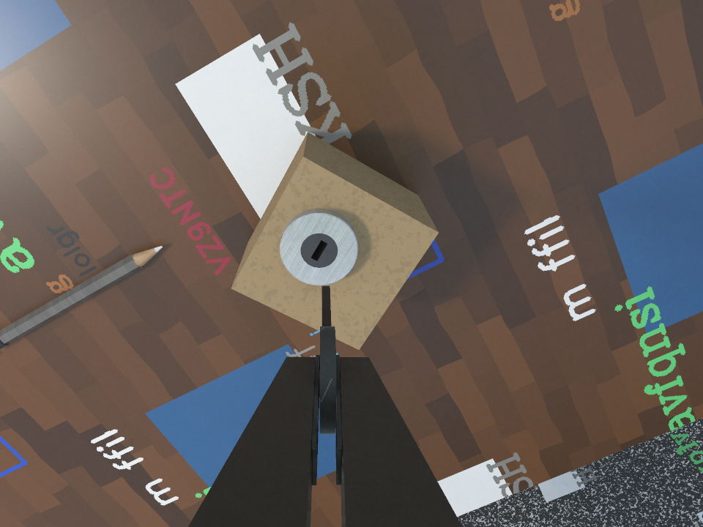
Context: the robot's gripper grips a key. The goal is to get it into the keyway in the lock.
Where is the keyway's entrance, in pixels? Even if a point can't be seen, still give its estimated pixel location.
(319, 250)
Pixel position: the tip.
(325, 292)
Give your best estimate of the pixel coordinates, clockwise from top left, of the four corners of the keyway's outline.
(321, 240), (327, 243), (317, 261), (310, 257)
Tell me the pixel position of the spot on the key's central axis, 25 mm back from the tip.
(326, 339)
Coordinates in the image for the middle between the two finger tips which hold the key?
(327, 370)
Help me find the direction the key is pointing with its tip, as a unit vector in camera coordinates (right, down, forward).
[-0.05, -0.42, 0.91]
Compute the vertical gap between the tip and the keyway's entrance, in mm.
41.5 mm
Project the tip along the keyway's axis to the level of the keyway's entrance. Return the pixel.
(325, 240)
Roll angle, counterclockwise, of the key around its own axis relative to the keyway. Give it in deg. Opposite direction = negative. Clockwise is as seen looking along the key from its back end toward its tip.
29
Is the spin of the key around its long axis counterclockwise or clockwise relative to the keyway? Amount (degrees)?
counterclockwise, 29 degrees
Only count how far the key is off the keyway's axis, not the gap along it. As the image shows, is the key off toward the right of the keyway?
Yes
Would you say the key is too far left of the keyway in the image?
No
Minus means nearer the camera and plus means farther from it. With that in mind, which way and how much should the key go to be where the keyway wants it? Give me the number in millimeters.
+3.8 mm
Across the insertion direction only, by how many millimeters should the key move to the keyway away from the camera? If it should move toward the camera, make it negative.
+3.8 mm
